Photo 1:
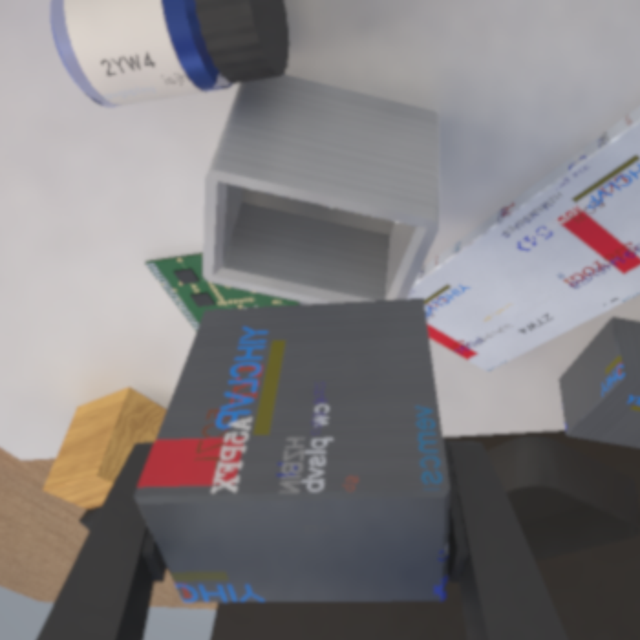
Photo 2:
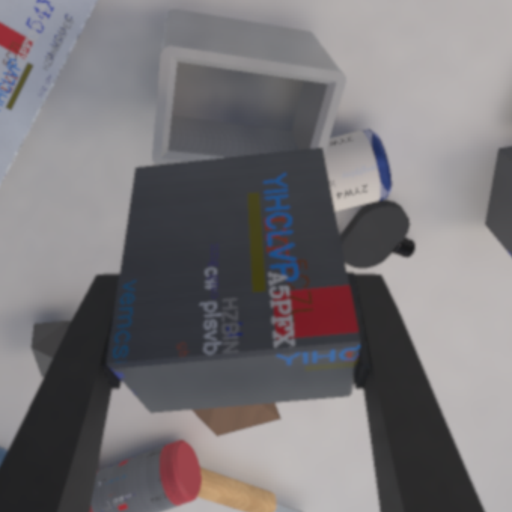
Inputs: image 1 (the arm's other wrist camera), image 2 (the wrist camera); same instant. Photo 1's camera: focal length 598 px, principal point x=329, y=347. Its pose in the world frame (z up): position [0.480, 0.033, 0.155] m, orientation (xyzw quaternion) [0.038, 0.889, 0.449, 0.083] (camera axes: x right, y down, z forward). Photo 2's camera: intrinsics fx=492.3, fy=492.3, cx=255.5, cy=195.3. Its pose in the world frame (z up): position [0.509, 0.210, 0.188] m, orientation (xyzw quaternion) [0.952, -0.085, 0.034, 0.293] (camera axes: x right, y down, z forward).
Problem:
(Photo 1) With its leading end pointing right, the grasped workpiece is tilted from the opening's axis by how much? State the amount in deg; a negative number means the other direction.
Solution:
-1
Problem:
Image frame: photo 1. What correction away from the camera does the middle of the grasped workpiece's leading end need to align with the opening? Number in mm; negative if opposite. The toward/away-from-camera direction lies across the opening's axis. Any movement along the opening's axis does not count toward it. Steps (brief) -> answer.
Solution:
Photo 1: leading end at x=319, y=355, opening at x=312, y=253
Photo 2: leading end at x=235, y=192, opening at x=246, y=120
Let g be the gap along the axis, d the offset away from photo 1's camera, and s the offset to the right in photo 1
s ≈ 5.9 mm
In photo 1 it looks 21.5 mm out along the axis: 0.72 g + 0.7 d - 0.02 s = 21.5
In photo 2 it looks 17.6 mm out along the axis: 0.43 g - 0.86 d - 0.29 s = 17.6
Solving: g = 34.9 mm, d = -5.0 mm
Answer: 5.0
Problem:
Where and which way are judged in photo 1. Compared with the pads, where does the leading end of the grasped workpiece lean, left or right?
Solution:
Right
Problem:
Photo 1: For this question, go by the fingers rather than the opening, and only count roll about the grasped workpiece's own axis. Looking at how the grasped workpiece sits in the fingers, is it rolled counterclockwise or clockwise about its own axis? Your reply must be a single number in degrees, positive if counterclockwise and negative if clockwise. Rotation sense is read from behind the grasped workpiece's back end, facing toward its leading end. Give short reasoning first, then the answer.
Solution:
Across its leading end, its midline runs from x=223, y=360 to x=420, y=350
Square in the fingers, that would run from x=221, y=352 to x=419, y=358
So it's rolled about 6° counterclockwise
Answer: 6
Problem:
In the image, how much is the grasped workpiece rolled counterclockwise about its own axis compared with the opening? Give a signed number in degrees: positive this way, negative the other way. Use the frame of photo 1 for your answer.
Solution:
18
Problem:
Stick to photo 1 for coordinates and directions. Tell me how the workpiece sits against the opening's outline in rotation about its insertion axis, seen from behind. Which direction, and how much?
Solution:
Counterclockwise, 18 degrees
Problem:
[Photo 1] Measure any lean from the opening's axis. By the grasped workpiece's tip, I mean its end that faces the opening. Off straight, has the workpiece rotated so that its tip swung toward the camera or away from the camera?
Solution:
Away from the camera
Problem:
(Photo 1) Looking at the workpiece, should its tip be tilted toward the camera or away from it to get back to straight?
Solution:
toward
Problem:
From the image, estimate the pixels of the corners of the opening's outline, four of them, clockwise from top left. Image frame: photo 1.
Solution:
x=225, y=189, x=416, y=232, x=384, y=307, x=220, y=272
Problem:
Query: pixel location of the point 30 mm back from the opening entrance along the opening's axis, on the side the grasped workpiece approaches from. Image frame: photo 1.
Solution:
x=295, y=346
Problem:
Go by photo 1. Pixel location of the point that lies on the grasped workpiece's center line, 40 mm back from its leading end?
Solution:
x=305, y=503
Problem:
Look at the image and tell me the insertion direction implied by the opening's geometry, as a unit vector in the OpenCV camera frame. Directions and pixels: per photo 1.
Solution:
[0.11, -0.80, 0.58]
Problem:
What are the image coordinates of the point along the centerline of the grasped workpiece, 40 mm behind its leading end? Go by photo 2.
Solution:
x=240, y=337
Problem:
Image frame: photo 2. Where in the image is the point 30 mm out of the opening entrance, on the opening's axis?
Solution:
x=257, y=168
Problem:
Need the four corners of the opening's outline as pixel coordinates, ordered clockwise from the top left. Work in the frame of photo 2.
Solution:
x=177, y=63, x=329, y=86, x=306, y=168, x=167, y=153
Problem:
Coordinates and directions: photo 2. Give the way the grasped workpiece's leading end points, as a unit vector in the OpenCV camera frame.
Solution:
[-0.05, -0.77, 0.64]
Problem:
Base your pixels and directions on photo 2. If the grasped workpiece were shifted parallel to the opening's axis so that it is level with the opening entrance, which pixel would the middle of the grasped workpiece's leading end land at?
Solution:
x=227, y=133
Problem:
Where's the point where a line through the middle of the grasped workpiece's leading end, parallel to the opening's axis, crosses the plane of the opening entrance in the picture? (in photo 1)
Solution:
x=336, y=244
